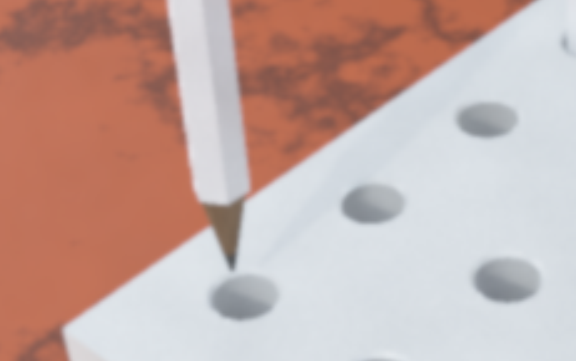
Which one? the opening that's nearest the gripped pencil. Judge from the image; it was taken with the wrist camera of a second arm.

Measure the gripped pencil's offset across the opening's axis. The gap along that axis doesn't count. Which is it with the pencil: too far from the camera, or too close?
Too far from the camera, 1.2 mm.

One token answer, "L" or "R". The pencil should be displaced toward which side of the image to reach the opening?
R

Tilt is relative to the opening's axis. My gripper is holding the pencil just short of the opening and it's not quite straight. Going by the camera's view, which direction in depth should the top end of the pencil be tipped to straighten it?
Toward the camera

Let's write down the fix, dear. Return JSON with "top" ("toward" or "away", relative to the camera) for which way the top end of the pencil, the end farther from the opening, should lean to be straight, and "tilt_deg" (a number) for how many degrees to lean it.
{"top": "toward", "tilt_deg": 2}
